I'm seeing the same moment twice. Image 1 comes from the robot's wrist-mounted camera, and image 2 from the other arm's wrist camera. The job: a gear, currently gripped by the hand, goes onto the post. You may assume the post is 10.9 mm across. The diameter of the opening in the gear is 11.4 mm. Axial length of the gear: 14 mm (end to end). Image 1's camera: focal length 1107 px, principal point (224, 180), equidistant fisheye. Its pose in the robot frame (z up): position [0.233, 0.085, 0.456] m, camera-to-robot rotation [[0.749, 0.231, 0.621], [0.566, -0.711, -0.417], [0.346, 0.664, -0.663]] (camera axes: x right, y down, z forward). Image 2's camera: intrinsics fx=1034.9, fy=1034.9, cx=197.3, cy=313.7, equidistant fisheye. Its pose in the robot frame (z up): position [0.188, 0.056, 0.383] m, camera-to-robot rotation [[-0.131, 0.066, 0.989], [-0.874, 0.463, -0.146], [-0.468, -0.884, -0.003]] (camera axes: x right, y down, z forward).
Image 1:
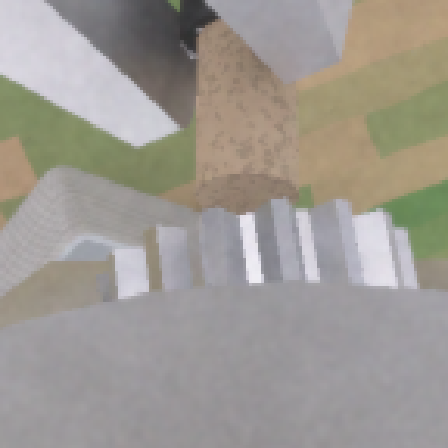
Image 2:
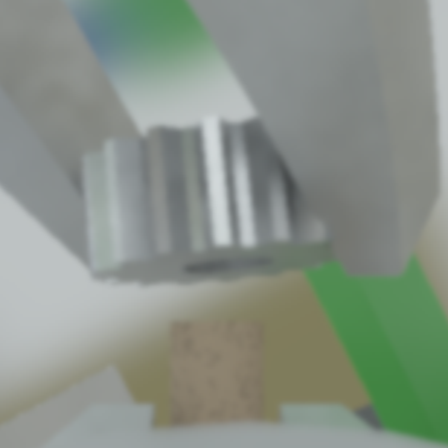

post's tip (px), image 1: (247, 196)
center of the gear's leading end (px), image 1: (253, 265)
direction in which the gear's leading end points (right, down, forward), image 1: [-0.13, -0.90, 0.43]
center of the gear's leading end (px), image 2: (227, 265)
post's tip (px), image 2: (216, 321)
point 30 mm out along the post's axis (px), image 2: (216, 70)
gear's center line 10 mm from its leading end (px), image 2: (218, 184)
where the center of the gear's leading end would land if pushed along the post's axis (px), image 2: (227, 321)
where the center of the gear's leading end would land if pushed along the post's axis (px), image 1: (253, 206)

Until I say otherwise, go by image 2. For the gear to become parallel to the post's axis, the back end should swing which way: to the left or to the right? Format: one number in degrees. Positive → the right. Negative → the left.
6

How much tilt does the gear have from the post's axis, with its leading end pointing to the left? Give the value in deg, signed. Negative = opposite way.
-6

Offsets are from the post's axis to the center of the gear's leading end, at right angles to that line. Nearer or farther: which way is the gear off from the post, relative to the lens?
Farther

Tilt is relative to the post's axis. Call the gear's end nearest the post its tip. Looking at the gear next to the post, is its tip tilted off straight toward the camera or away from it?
Its tip is tilted off toward the camera.

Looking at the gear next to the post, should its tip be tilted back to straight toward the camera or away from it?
Its tip should be tilted back away from the camera.

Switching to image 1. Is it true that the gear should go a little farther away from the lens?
No

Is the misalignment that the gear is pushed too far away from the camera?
Yes
